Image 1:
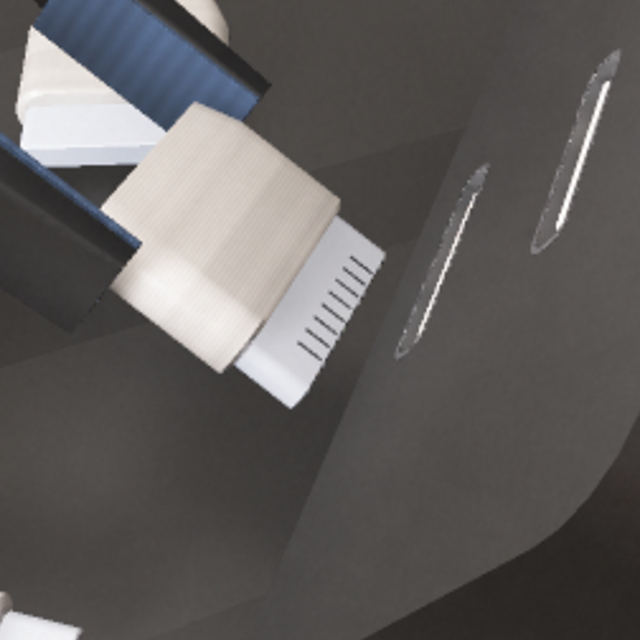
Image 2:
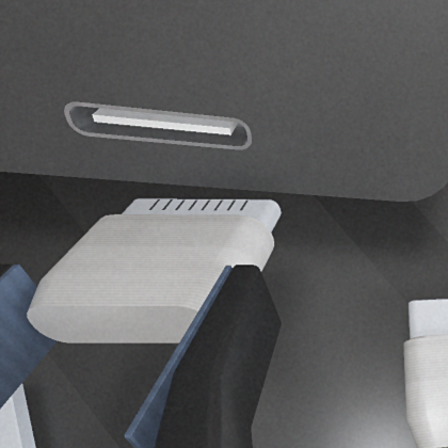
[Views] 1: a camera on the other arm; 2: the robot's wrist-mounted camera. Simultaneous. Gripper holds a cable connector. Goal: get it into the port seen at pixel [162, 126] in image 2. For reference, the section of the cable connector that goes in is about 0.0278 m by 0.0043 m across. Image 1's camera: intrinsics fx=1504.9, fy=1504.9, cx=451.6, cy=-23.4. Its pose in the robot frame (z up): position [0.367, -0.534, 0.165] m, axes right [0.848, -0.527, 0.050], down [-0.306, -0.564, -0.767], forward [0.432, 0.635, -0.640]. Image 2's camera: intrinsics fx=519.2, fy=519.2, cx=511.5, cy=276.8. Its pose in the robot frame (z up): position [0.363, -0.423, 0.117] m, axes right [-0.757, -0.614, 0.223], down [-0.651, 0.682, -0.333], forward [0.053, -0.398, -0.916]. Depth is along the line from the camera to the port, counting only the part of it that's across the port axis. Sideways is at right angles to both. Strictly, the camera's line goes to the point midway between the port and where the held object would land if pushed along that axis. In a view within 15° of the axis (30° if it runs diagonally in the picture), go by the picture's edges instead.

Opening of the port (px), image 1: (444, 255)
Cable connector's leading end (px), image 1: (342, 327)
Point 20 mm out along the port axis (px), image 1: (306, 160)
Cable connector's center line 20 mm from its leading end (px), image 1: (211, 225)
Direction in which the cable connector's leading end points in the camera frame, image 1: [0.78, 0.62, 0.04]
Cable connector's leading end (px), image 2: (208, 207)
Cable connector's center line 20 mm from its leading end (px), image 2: (158, 275)
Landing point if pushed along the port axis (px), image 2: (214, 197)
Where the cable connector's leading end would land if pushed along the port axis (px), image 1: (367, 344)

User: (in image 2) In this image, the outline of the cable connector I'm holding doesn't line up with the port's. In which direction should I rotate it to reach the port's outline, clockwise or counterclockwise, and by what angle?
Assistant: Clockwise, 9°.

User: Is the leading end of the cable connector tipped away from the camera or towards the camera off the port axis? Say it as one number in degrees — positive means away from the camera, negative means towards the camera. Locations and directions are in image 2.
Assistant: -6

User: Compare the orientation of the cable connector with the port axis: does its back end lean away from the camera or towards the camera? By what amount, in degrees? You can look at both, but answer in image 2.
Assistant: 6° away

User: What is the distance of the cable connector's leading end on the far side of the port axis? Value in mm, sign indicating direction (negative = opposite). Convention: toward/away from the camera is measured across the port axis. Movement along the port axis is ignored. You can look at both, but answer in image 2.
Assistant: +8.2

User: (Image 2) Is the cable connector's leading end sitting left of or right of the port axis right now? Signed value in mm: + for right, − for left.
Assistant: +13.3

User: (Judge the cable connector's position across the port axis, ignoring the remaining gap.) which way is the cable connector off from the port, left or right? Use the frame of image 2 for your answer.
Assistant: right
